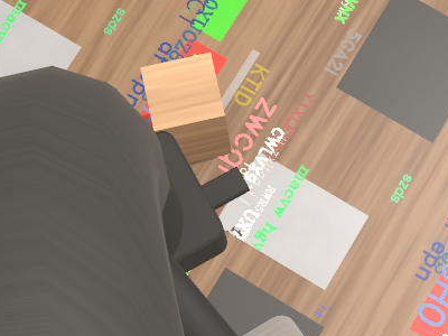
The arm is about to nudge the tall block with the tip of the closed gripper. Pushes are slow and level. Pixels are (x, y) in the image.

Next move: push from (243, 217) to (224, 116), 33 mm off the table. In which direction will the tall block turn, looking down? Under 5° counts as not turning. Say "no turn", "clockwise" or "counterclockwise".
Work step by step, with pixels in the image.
In the image, it goes mostly up.
The center of mass is at (189, 113).
The push's line passes right of the center of mass.
Pushing up, right of the center of mass, turns it counterclockwise.
Answer: counterclockwise
